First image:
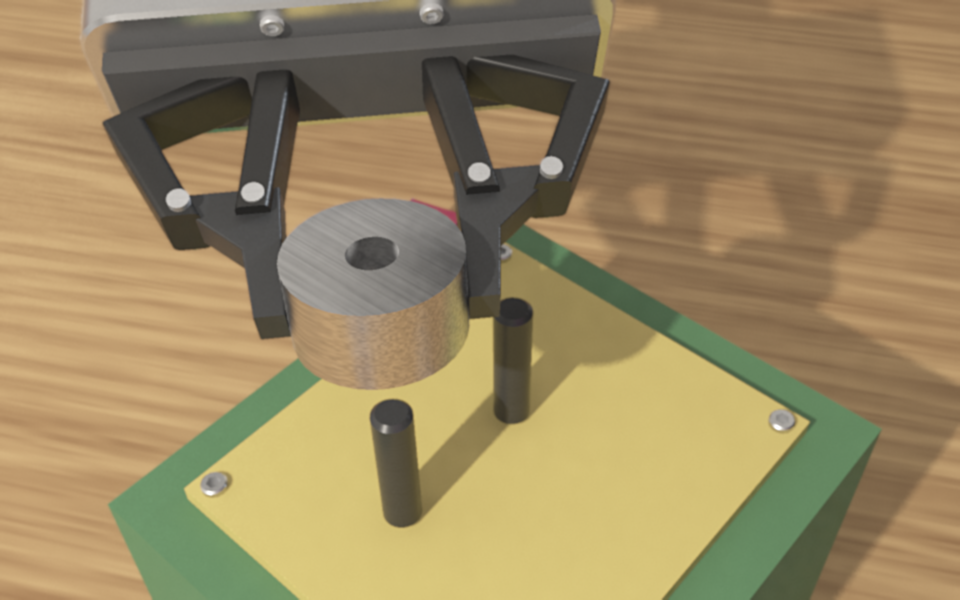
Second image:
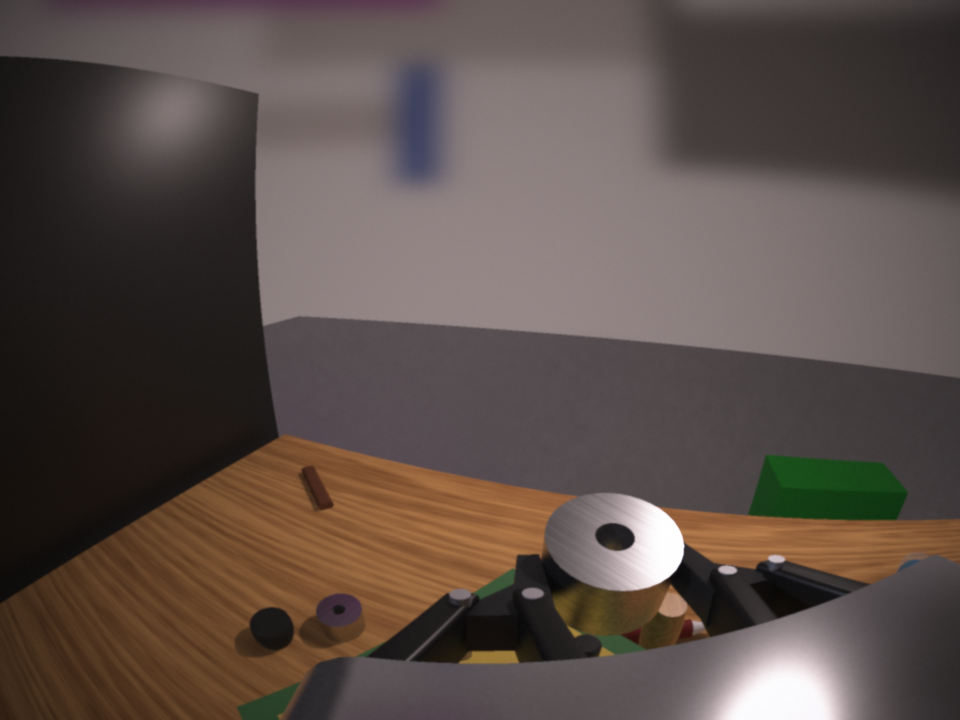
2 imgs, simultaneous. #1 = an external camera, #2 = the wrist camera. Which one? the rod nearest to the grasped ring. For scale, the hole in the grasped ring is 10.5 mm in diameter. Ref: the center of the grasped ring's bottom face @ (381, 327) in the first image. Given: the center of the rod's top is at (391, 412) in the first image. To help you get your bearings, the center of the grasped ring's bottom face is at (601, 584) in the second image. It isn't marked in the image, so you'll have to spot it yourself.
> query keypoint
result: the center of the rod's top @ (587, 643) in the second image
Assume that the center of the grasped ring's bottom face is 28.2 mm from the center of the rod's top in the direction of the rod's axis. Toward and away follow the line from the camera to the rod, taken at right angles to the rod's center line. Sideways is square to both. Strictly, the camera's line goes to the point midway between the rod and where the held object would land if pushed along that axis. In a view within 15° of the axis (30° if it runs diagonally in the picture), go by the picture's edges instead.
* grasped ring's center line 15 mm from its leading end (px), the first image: (373, 270)
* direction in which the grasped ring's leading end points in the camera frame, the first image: [0.03, 0.76, 0.65]
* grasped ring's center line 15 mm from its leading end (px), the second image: (612, 548)
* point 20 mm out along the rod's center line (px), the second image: (597, 603)
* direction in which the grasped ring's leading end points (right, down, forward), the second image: [-0.01, 0.93, 0.36]
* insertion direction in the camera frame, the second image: [0.00, 0.96, 0.27]
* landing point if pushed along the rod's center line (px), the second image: (587, 643)
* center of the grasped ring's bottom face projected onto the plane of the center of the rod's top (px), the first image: (391, 412)
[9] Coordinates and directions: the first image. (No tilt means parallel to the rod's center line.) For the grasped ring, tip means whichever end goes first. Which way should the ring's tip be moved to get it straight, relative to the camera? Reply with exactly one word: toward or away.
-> away
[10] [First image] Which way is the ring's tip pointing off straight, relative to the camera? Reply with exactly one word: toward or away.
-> toward
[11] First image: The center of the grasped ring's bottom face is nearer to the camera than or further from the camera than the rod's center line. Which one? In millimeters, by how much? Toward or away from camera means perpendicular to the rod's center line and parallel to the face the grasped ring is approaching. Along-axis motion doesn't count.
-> 0.0 mm
